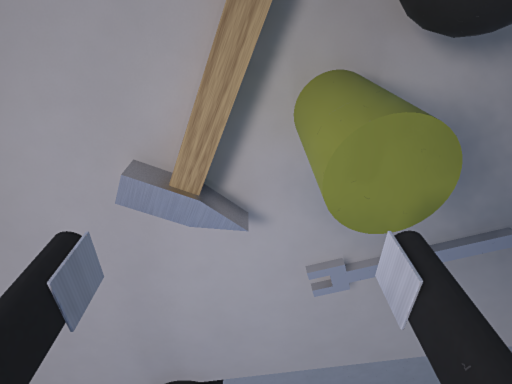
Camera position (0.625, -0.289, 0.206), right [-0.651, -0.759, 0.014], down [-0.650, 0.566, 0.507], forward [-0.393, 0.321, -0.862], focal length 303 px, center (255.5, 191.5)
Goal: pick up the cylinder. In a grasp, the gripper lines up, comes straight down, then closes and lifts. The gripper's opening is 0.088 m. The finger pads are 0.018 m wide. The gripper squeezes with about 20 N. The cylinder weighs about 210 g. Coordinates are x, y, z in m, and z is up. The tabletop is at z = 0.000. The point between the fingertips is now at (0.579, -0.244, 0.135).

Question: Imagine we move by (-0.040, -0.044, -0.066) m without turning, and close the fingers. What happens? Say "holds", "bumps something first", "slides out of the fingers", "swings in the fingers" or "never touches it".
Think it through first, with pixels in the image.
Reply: Open fingertips: (275, 167) and (448, 167)
Their height above the table: 0.069 m
Way in: clear.
The fingers overlap it by 0.029 m from their tips.
Width at the pads: 0.055 m
Once gripped, the pads press on it head-on.
Weight: about 210 g
Center of mass: (355, 137), 0.009 m horizontally from the middle of where it's gripped
The pads can hold that.
Answer: holds
